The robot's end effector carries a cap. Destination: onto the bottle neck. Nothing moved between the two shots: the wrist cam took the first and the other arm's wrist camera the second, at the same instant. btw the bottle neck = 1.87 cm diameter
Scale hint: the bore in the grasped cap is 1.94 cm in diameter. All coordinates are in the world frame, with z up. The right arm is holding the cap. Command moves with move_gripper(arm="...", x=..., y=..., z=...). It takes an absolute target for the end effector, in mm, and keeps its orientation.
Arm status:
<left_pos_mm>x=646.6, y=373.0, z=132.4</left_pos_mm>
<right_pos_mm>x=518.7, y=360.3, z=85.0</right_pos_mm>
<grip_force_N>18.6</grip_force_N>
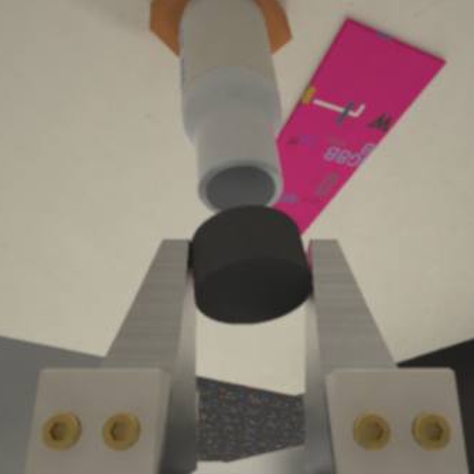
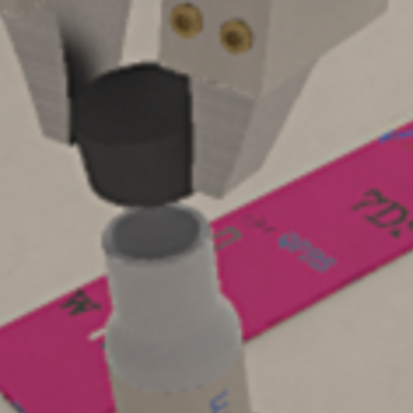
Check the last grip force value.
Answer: 18.6 N
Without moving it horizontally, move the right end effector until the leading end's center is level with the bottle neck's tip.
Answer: move_gripper(arm="right", x=518.7, y=360.3, z=73.2)
